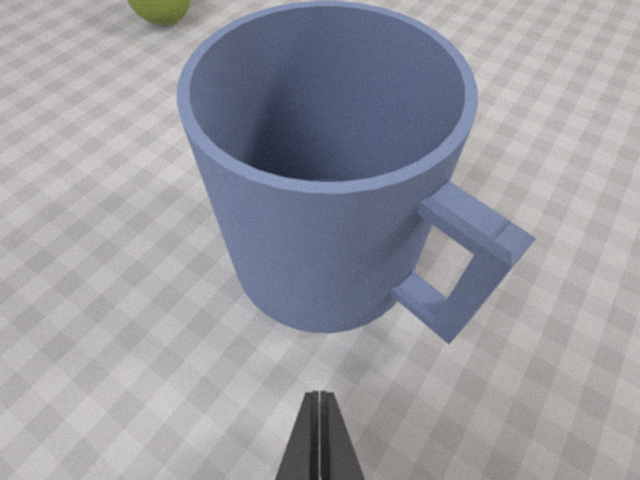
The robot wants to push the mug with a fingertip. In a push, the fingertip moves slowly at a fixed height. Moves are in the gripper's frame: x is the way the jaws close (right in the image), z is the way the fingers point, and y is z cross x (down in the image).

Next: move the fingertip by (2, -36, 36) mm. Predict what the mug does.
It slides along with almost no turn.
